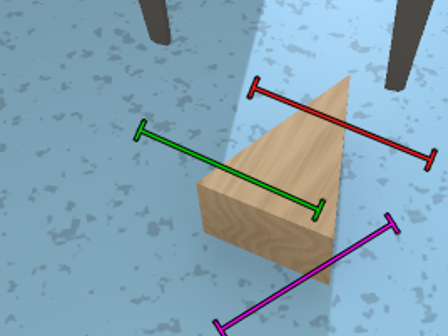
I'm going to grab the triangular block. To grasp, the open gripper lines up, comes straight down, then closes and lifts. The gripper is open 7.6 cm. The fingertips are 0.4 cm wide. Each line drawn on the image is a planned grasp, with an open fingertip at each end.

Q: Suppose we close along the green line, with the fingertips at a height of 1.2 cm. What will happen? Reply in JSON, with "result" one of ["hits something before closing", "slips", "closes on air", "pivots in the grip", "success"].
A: {"result": "hits something before closing"}
